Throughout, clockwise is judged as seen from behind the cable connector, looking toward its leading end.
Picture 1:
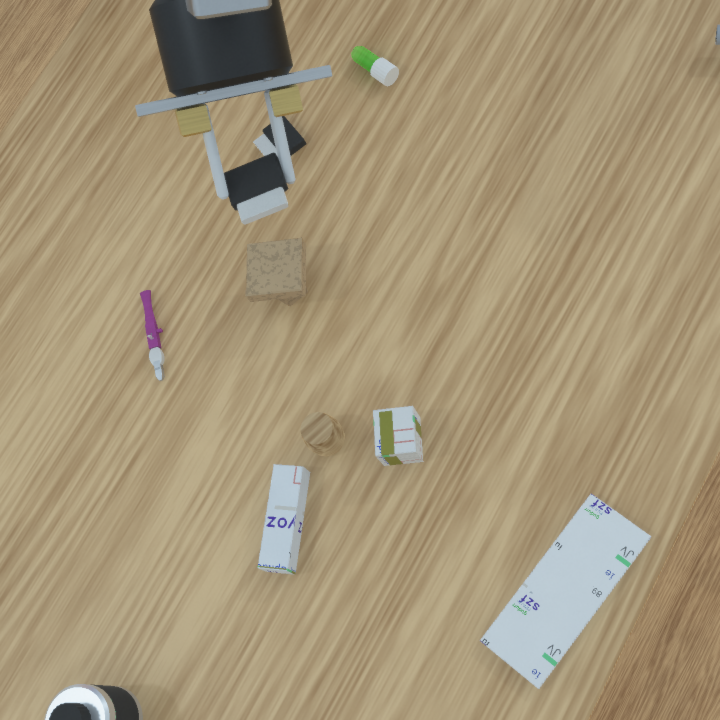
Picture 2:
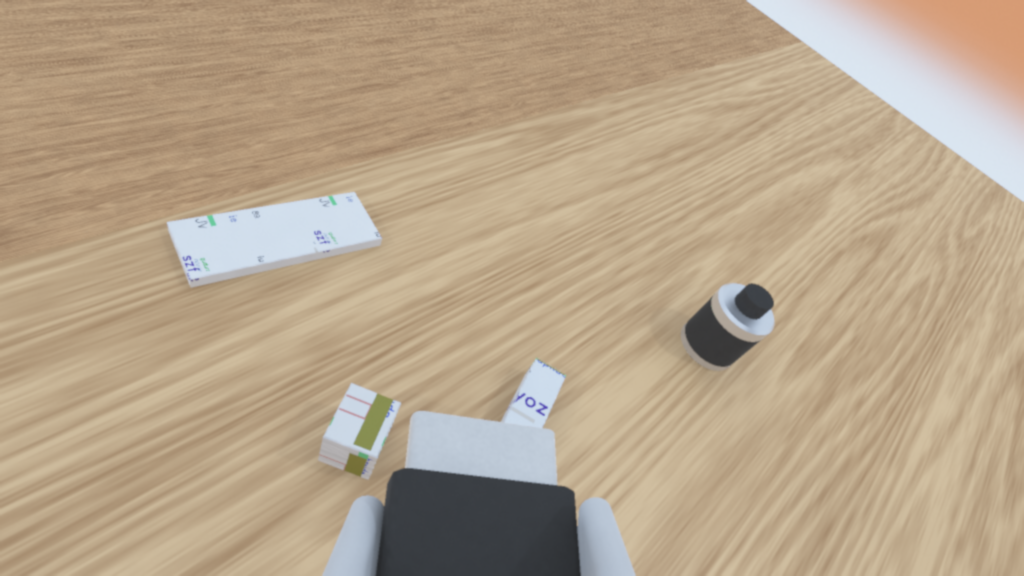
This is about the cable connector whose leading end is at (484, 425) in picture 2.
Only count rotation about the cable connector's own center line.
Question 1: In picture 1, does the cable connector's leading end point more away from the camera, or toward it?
Toward
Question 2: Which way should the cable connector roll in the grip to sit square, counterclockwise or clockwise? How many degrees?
Counterclockwise, 16°
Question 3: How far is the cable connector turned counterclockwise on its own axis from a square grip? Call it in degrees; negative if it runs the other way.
-16
